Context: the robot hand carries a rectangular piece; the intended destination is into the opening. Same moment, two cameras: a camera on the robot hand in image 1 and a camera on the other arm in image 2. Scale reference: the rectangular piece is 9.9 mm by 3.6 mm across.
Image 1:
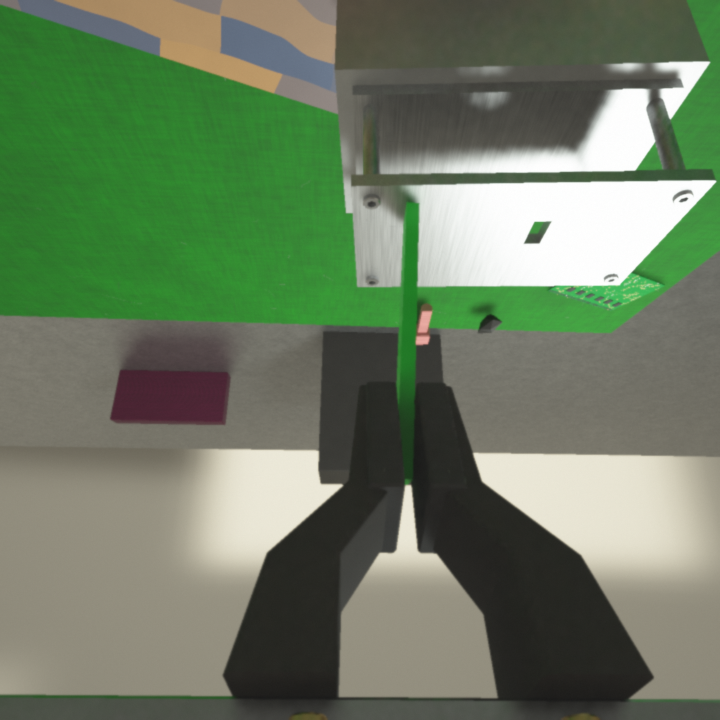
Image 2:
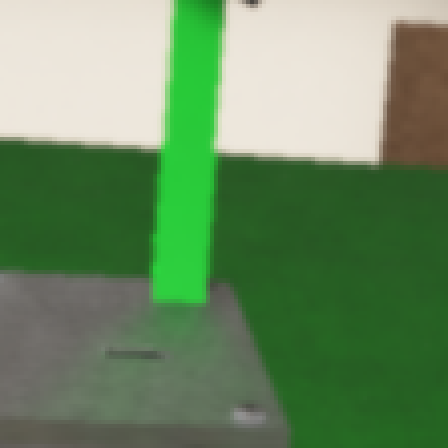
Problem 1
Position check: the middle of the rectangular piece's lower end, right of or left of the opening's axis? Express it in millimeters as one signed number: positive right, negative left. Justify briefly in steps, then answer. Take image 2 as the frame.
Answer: Tip at (178, 299), opening at (135, 353)
Gap along the axis ≈ 0.3 mm
Pushed straight in, it lands at (178, 301)
Its miss has a component of 39.0 px right
Scale that way ≈ 5.55 px/mm
Offset = 39.0 / 5.55 = 7.0 mm
Answer: +7.0
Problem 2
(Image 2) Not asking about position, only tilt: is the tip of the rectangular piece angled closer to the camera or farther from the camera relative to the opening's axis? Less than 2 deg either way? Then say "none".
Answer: closer
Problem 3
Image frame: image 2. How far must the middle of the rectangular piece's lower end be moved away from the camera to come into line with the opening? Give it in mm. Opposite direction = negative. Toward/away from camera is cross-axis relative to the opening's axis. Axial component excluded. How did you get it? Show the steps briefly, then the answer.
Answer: Image 2: tip at (178, 299), opening at (135, 353)
Image 1: tip at (411, 214), opening at (537, 233)
Let g be the gap along the axis, d the offset away from image 2's camera, and s the offset to the right in image 2
s ≈ 7.0 mm
In image 2 it looks 10.7 mm out along the axis: 0.97 g + 0.26 d = 10.7
In image 1 it looks -32.5 mm across the axis (right is positive): -0.89 d + 0.45 s = -32.5
Solving: g = 0.3 mm, d = 40.1 mm
Answer: -40.1
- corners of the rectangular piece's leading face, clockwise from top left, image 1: (406, 202), (419, 203), (415, 225), (403, 224)
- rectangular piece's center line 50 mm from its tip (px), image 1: (405, 376)
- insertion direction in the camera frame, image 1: [0.00, -0.93, 0.37]
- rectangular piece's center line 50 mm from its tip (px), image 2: (197, 28)
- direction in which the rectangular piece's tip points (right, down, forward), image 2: [-0.07, 0.96, 0.29]
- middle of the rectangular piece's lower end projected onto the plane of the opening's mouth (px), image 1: (411, 213)
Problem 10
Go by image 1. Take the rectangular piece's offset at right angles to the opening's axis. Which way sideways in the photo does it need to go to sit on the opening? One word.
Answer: right
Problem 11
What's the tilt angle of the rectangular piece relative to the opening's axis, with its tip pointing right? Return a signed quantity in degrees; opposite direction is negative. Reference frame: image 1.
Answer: +3
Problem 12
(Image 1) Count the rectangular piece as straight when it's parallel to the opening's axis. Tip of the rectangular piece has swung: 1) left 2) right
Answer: 2
